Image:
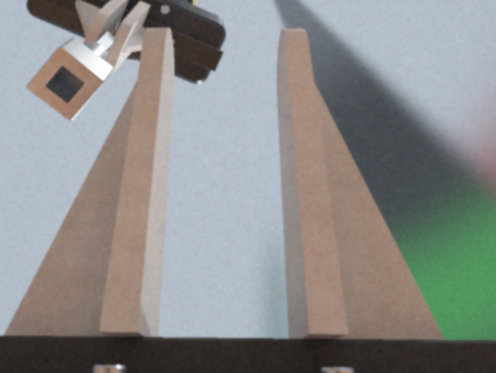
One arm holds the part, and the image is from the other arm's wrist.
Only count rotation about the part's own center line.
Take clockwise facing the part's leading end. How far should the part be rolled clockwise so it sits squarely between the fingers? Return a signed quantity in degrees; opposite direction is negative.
-17
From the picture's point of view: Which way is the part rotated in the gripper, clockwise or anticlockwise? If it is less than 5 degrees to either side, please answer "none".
Clockwise
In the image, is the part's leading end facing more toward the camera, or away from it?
Toward
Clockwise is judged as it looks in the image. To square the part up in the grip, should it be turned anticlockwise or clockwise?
Anticlockwise
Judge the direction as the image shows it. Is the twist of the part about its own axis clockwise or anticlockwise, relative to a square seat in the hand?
Clockwise
